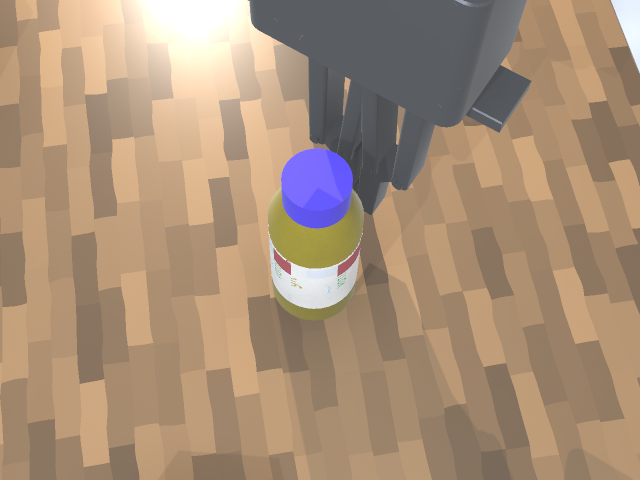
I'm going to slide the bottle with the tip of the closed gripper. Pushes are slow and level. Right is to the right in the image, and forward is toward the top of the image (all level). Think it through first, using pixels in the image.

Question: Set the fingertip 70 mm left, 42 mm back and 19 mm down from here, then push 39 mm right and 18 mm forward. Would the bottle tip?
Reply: Center of mass: [315, 241]
Path: [212, 290] to [296, 257]
The push is 6 mm up, and the edge of the base is 20 mm past the center of mass.
Tipping takes table friction over about 3.3, and most tables have less.
Answer: No.
